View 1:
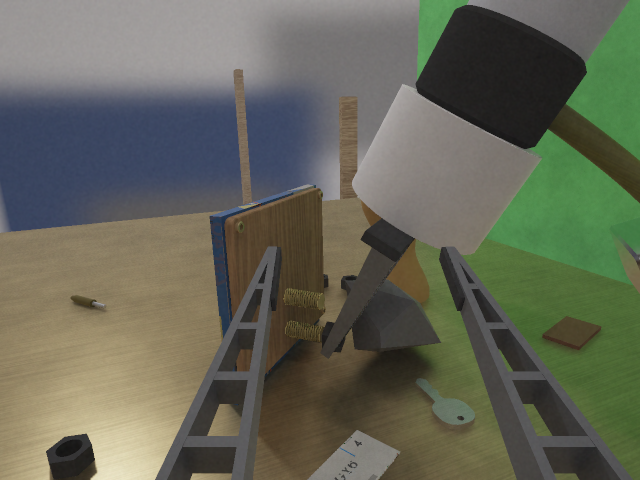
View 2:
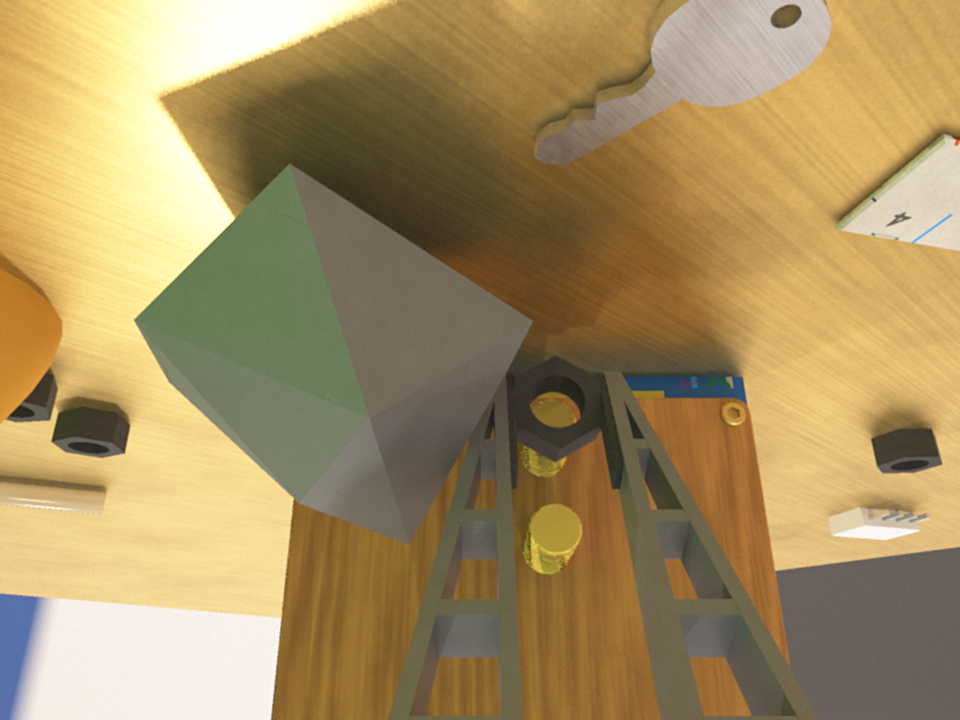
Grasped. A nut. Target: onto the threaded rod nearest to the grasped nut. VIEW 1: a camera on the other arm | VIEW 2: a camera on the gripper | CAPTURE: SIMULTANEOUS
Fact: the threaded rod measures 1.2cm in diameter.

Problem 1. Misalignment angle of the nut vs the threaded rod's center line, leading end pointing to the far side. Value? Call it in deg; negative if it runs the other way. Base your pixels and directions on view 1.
0
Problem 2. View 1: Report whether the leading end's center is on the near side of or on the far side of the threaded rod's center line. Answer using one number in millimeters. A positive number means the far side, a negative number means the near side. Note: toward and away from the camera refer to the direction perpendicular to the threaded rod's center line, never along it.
-0.1
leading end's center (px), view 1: [327, 335]
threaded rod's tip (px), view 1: [322, 334]
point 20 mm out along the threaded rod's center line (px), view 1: [349, 339]
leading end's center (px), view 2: [553, 417]
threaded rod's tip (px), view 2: [551, 422]
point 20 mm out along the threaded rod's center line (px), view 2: [559, 389]
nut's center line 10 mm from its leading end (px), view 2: [557, 401]
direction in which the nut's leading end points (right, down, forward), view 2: [0.00, 0.42, 0.91]
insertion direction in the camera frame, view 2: [0.00, 0.42, 0.91]
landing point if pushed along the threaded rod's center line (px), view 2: [552, 422]
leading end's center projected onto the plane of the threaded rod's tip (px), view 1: [322, 334]
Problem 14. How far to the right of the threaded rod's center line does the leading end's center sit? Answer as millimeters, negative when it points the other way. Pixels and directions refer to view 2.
0.2
